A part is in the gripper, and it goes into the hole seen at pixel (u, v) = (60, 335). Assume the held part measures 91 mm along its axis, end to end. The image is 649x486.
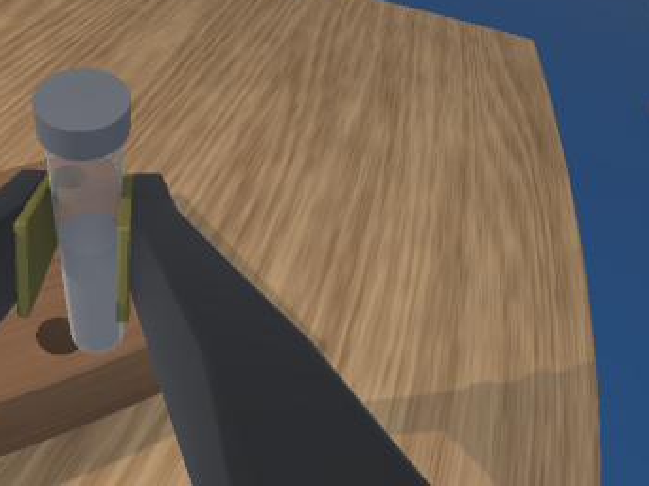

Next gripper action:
Tilt the part's upper end 3° right and 8° to the far side, pivoting on its lower end. Shift the part 11.8 mm left and 21.1 mm to the far side. Then push it straight in.
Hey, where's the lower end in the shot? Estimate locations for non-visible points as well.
(97,333)
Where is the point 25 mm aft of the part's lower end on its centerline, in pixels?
(94,290)
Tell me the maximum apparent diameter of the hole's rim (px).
48
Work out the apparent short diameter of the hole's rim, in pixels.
38
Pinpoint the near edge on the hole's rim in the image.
(60,354)
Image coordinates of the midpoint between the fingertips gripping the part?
(90,209)
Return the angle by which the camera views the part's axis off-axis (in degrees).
28
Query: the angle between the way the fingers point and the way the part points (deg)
55
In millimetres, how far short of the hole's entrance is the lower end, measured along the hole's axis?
30.8 mm
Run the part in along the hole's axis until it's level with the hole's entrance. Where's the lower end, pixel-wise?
(96,385)
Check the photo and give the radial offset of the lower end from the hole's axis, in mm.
24.2
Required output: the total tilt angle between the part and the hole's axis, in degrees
8
